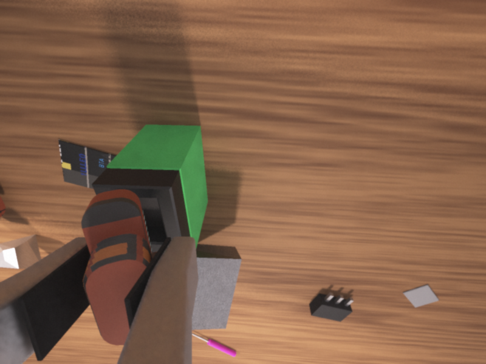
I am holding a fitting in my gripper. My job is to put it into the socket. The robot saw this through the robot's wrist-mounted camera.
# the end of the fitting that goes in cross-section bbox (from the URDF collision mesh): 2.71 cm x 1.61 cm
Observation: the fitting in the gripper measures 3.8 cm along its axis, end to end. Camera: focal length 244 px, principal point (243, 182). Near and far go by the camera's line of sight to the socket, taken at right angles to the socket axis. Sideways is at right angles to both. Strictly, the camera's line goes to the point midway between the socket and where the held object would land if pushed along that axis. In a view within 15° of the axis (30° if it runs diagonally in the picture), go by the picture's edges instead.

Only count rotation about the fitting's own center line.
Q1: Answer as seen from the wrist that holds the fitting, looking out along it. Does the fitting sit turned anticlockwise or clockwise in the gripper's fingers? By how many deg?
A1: 3° anticlockwise

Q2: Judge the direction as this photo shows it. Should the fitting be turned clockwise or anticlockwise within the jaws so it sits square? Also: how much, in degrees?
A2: 3° clockwise
